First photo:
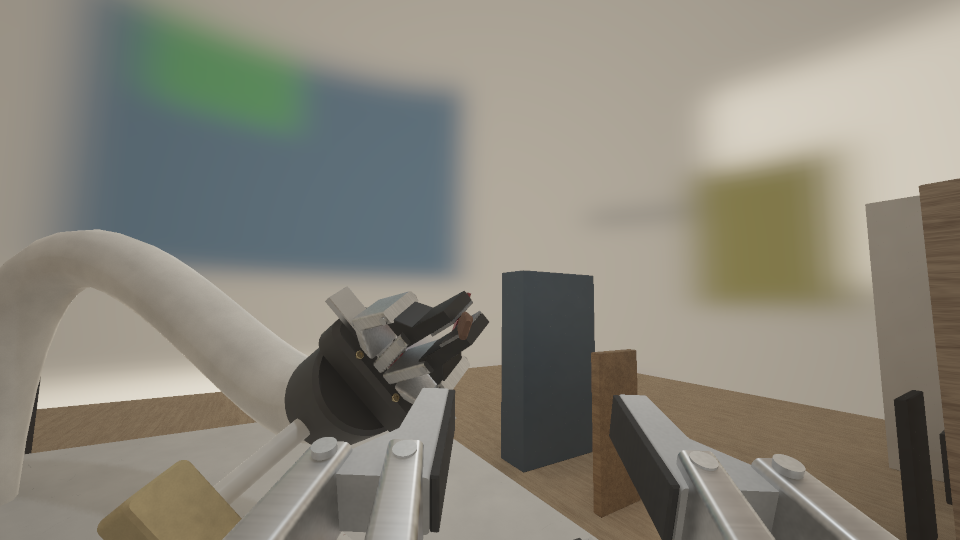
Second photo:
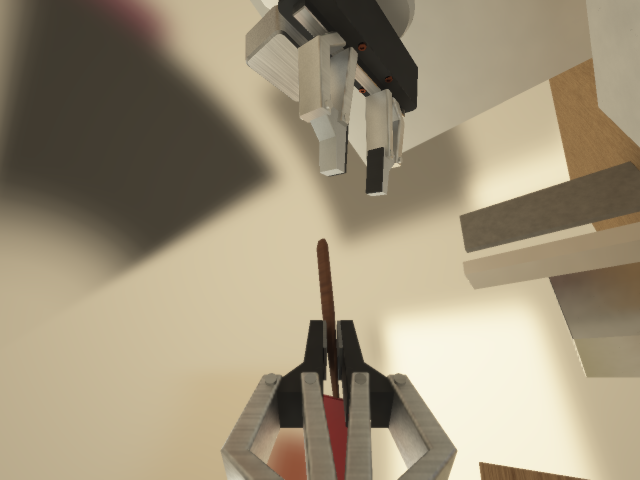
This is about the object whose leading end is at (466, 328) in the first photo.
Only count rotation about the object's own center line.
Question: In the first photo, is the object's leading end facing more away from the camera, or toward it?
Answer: Toward
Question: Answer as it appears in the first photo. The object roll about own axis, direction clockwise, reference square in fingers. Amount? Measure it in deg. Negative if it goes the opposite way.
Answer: -31.6
